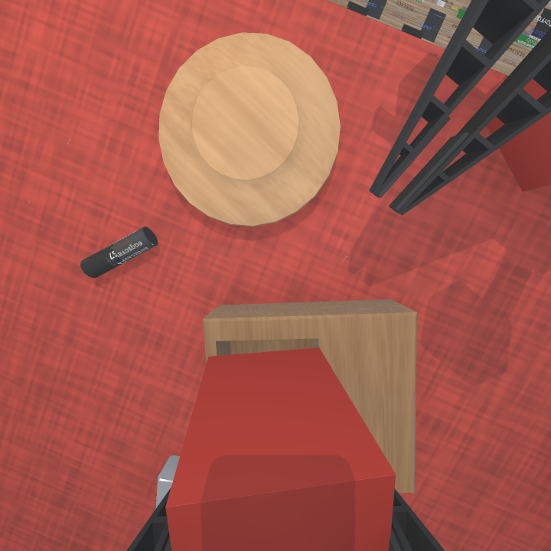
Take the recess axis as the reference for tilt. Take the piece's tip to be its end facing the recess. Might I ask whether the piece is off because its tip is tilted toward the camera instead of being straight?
Yes
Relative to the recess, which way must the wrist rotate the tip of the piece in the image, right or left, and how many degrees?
Right, 10.2 degrees
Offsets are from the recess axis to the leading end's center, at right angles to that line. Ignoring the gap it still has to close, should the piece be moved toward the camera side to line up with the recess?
Yes
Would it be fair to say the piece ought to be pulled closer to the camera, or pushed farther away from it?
pulled
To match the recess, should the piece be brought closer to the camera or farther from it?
Closer
